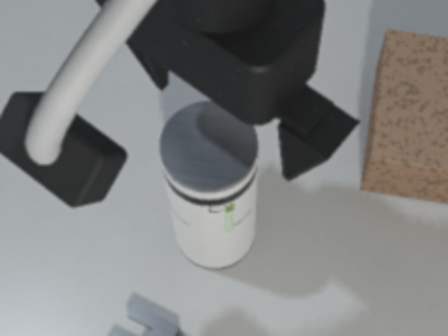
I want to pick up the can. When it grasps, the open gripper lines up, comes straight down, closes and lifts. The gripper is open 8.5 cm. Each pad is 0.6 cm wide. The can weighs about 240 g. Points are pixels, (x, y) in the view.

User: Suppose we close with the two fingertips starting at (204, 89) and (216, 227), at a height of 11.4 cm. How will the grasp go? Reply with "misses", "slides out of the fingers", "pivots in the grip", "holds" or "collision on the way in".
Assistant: holds
